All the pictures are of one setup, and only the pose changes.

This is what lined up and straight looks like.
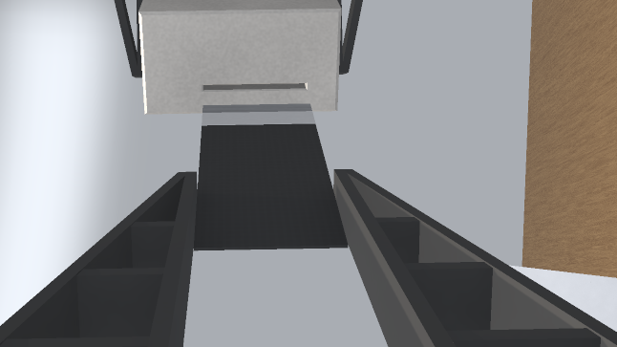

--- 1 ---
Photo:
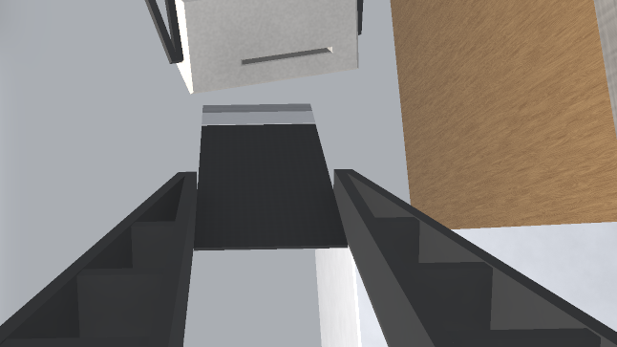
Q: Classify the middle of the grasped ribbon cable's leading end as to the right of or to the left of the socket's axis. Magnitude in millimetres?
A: 15.0 mm left
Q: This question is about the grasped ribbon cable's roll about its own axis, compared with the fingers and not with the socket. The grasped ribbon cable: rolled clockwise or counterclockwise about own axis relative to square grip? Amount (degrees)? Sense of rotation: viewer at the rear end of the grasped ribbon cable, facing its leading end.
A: 0 degrees
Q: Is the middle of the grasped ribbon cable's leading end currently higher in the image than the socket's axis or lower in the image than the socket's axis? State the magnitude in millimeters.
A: 0.8 mm lower
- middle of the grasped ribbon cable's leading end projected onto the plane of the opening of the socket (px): (228, 63)
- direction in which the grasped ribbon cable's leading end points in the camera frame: [-0.01, -0.37, 0.93]
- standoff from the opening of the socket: 29.6 mm

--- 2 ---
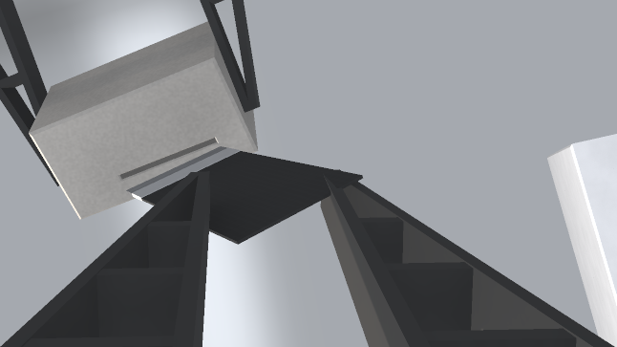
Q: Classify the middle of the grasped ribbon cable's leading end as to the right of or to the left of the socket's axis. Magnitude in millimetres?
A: 1.7 mm right
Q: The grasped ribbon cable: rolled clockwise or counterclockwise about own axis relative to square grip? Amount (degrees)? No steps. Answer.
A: 20 degrees counterclockwise
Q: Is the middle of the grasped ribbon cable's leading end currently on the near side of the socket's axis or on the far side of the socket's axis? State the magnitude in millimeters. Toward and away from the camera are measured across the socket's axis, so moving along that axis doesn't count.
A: 2.3 mm to the near side
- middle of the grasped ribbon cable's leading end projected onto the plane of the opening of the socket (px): (176, 151)
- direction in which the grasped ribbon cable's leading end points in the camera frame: [-0.42, -0.01, 0.91]
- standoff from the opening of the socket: 8.3 mm

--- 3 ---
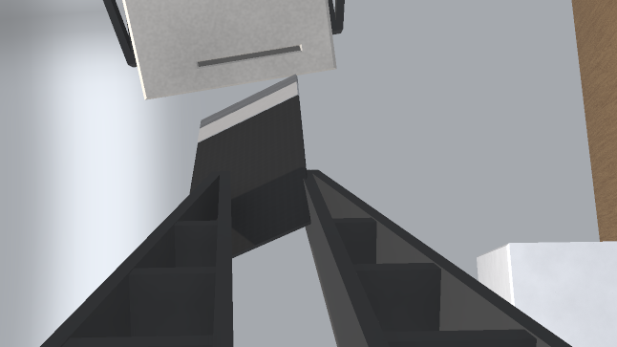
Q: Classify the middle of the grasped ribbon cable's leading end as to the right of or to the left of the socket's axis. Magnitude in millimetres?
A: 0.8 mm left
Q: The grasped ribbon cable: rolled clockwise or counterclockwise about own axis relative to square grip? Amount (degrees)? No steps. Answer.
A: 28 degrees counterclockwise
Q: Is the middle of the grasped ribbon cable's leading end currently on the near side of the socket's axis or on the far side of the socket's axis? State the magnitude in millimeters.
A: 5.6 mm to the far side
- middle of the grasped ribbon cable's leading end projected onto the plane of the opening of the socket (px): (247, 80)
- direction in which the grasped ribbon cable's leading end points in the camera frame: [0.03, -0.41, 0.91]
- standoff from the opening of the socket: 11.8 mm

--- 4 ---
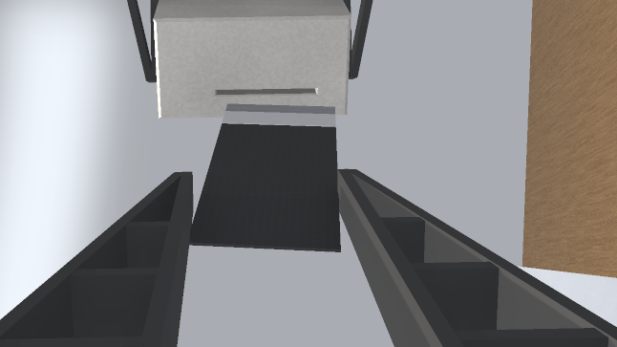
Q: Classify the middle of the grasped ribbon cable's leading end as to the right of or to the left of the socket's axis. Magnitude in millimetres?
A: 2.7 mm right
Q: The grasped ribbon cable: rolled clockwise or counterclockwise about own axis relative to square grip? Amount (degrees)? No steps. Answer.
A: 0 degrees
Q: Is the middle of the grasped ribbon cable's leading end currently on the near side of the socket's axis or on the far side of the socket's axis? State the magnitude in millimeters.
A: 2.1 mm to the near side
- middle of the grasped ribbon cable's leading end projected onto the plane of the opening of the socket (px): (276, 81)
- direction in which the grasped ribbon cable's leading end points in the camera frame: [0.10, -0.36, 0.93]
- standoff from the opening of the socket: 14.9 mm

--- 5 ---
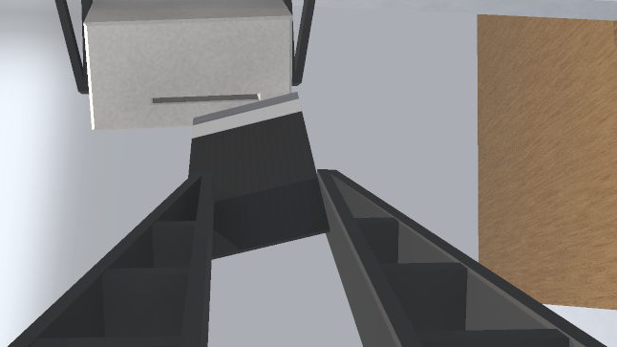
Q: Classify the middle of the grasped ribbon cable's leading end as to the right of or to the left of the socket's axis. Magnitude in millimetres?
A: 8.0 mm right
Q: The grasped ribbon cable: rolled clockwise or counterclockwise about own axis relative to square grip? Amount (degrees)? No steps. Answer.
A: 14 degrees counterclockwise
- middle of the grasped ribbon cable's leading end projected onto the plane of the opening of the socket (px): (243, 97)
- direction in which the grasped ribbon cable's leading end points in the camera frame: [-0.01, -0.37, 0.93]
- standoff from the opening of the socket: 5.8 mm
